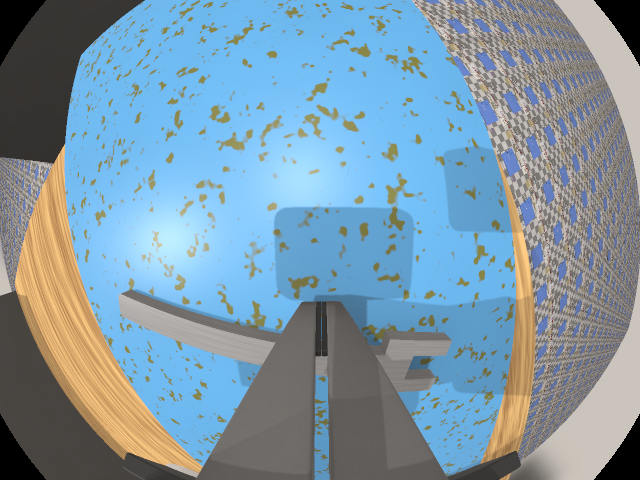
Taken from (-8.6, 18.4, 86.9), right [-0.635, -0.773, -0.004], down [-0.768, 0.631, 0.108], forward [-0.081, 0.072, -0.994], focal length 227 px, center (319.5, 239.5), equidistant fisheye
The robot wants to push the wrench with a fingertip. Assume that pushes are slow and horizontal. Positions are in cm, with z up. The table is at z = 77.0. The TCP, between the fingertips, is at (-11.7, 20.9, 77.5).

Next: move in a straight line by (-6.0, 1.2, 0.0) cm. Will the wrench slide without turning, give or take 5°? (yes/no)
no
